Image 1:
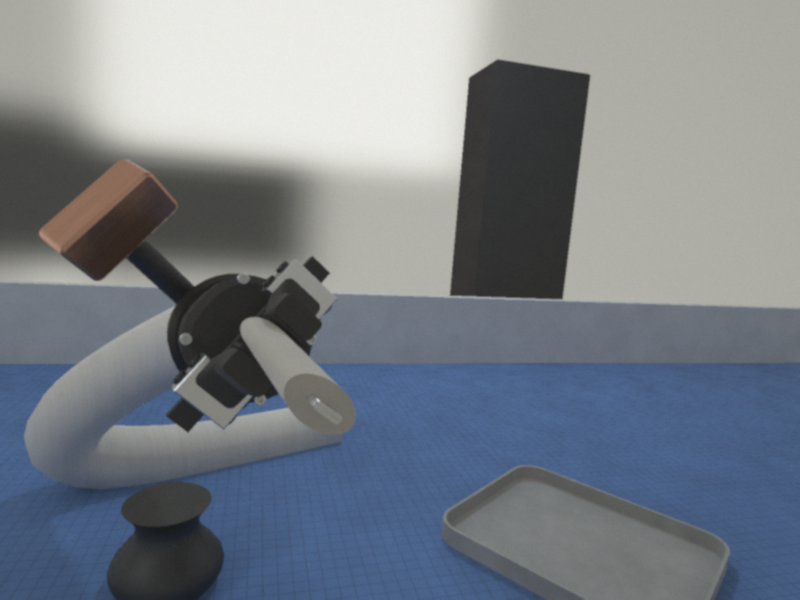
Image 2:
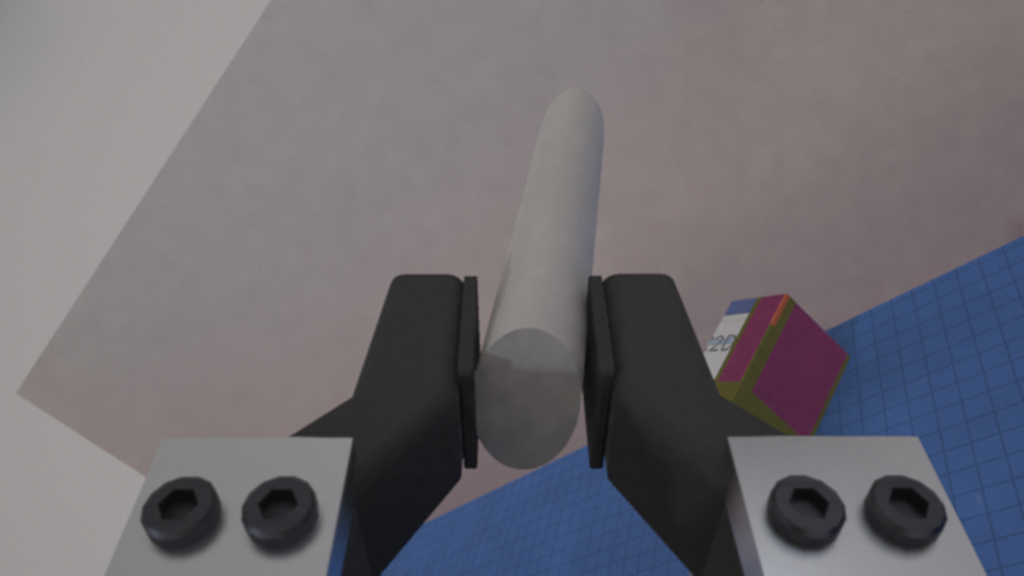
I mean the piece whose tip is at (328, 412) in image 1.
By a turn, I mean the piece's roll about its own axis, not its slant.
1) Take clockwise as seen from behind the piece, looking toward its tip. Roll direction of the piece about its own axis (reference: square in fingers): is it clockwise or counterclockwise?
clockwise
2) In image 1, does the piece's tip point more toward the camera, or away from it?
toward
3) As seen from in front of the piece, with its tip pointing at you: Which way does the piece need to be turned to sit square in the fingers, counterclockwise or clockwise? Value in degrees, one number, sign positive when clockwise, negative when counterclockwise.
5.1
